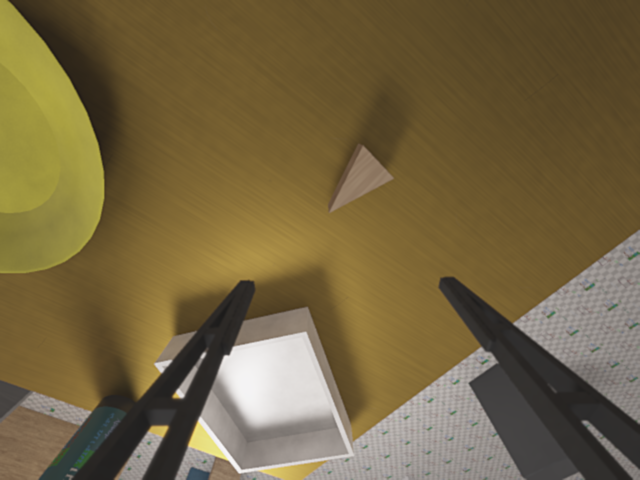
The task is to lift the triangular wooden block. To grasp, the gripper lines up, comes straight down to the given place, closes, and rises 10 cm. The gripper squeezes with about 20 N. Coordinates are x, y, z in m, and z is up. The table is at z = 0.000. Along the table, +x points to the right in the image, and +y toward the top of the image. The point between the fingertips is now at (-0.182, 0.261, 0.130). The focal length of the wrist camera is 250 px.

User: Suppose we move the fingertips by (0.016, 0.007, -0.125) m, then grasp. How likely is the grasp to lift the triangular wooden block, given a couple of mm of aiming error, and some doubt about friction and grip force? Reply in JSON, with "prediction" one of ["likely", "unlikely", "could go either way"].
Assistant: {"prediction": "likely"}

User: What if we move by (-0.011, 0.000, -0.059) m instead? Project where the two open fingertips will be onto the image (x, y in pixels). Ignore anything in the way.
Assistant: (259, 229) and (379, 227)

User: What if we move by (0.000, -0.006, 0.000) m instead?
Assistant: (256, 296) and (435, 293)
